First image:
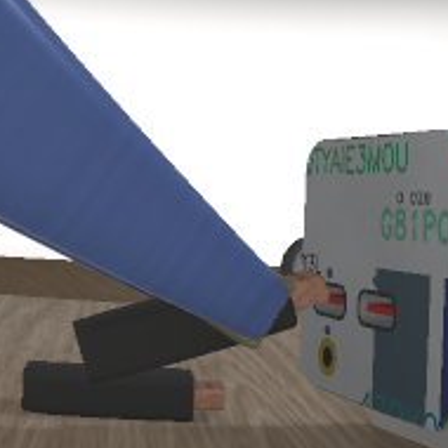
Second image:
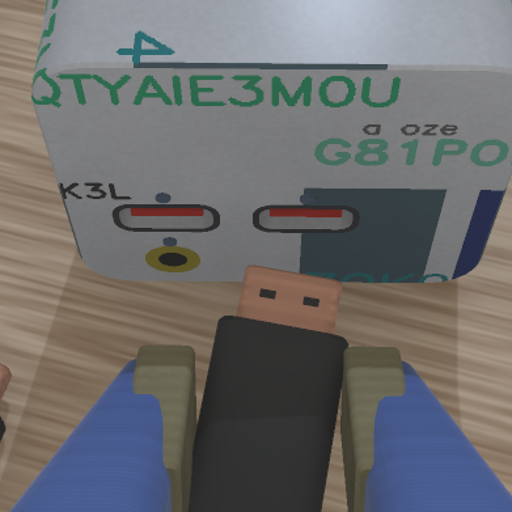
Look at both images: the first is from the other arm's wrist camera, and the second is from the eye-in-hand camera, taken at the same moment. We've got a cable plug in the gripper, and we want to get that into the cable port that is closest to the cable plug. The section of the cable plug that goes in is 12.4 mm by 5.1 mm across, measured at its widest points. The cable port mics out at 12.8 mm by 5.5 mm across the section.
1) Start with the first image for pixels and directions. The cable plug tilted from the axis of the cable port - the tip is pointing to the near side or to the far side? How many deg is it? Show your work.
If it were straight, the cable plug would be seen about 64° from end-on
It's seen about 77° from end-on
Its back end leans 77 - 64 = 13° to the far side, so its tip points to the near side
Final answer: near side, 13 degrees
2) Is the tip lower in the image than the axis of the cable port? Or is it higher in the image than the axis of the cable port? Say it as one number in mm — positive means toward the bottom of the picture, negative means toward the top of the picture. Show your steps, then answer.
Tip at (318, 284), cable port at (376, 310)
Gap along the axis ≈ 11.2 mm
Pushed straight in, it lands at (372, 283)
Its miss has a component of 27.1 px toward the top of the picture
Scale that way ≈ 5.32 px/mm
Offset = 27.1 / 5.32 = 5.1 mm
Final answer: -5.1
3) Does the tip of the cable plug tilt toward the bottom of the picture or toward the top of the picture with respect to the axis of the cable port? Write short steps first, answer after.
Tip at (318, 284)
30 mm back along its center line: (158, 331)
If it were straight, that would be at (158, 283)
The difference has a component of 48.8 px toward the bottom of the picture
At about 5.71 px/mm, that's 48.8 / 5.71 = 8.5 mm
Its back end leans asin(8.5 / 30) = 16° that way, so its tip points toward the top of the picture
Final answer: up
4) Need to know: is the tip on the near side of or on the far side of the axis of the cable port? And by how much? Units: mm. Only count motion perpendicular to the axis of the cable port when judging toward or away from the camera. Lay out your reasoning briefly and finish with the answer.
The first image: tip at (318, 284), cable port at (376, 310)
The second image: tip at (294, 275), cable port at (305, 219)
Let g be the gap along the axis, d the offset away from the first image's camera, and s the offset downward in the first image
s ≈ -5.1 mm
In the first image it looks 10.3 mm out along the axis: 0.87 g + 0.49 d + 0.01 s = 10.3
In the second image it looks -1.6 mm across the axis (right is positive): -1.0 d + 0.07 s = -1.6
Solving: g = 11.2 mm, d = 1.2 mm
Final answer: far side, 1.2 mm
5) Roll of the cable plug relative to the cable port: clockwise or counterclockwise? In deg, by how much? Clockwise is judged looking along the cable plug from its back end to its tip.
0 degrees
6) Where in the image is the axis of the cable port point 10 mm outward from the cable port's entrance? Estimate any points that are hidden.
(327, 311)
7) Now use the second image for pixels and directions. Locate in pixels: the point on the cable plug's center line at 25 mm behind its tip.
(257, 478)
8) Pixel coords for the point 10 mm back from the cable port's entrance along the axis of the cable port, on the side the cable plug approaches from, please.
(306, 284)
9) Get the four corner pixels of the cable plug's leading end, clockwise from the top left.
(245, 263), (343, 280), (341, 287), (247, 270)
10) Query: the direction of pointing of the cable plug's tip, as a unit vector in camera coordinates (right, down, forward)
[0.18, -0.95, 0.27]
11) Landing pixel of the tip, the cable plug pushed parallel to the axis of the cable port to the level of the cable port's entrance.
(293, 200)
